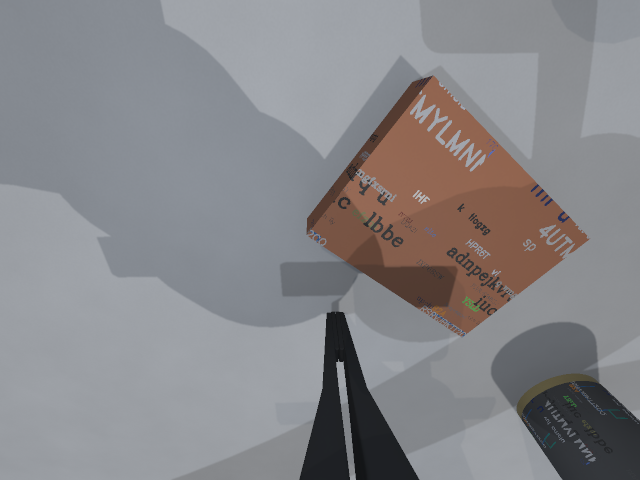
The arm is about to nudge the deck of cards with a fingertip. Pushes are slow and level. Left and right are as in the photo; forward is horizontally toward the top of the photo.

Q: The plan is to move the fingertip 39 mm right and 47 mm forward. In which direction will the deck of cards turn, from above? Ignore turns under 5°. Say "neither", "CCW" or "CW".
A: neither

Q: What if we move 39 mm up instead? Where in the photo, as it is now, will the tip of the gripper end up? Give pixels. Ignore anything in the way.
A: [343, 390]
